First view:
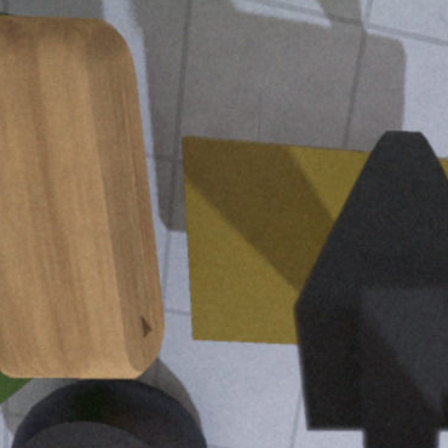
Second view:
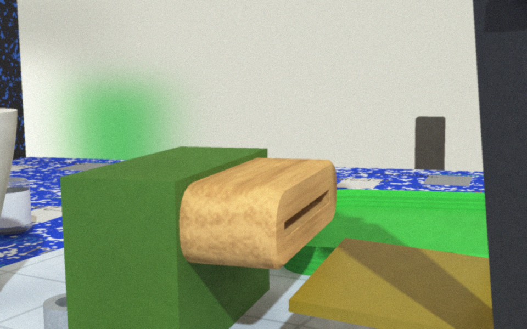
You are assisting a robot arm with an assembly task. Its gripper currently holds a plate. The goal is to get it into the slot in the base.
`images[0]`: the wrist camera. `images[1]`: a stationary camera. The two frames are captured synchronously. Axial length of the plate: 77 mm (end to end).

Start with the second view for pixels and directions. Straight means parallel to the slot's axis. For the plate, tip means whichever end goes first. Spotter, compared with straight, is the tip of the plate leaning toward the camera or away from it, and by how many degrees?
Away from the camera, 3°
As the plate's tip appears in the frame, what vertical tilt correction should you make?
Tip tilted down
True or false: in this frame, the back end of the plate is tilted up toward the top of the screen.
False
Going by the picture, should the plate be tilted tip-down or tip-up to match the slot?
tip-down
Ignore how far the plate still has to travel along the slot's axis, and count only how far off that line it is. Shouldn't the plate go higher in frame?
Yes
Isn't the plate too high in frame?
No
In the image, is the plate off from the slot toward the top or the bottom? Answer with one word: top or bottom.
bottom
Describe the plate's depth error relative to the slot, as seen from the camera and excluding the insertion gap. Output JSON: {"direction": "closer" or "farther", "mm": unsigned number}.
{"direction": "closer", "mm": 7}
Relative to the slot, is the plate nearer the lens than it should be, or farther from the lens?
Nearer
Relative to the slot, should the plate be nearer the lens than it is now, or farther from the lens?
Farther
